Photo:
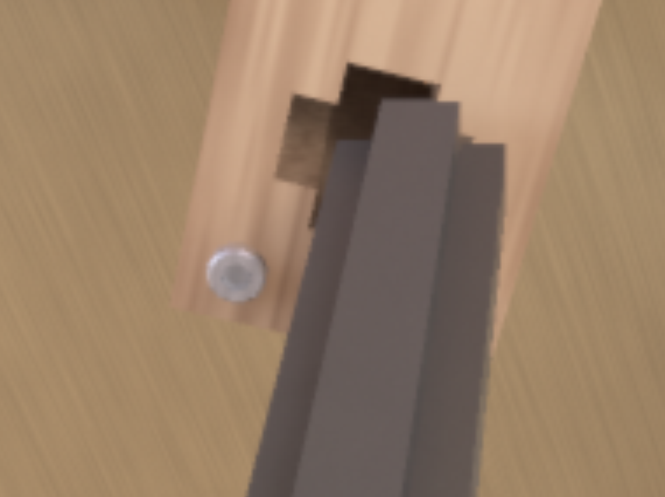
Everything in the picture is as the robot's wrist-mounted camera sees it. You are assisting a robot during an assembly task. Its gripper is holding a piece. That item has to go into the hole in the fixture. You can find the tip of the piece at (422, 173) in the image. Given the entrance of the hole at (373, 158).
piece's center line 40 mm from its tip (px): (375, 445)
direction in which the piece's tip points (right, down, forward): [0.07, -0.60, 0.80]
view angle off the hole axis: 23°
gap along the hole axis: 2 mm
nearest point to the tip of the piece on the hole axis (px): (372, 167)
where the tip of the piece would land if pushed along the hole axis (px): (423, 164)
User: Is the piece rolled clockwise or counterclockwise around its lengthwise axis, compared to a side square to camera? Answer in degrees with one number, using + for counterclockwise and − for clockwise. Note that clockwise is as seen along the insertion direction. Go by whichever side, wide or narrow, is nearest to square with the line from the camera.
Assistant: 10
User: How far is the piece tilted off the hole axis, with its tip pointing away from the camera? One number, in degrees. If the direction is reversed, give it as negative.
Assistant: -6
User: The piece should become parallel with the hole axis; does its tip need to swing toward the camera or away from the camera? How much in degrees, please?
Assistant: away, 6°
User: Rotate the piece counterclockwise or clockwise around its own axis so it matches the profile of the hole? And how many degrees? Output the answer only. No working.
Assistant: clockwise, 14°
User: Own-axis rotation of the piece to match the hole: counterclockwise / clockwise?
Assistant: clockwise
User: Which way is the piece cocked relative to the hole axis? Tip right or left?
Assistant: right
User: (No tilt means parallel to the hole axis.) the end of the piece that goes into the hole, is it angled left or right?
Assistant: right
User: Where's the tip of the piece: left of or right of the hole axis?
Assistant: right
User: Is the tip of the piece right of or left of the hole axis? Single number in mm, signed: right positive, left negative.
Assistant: 5
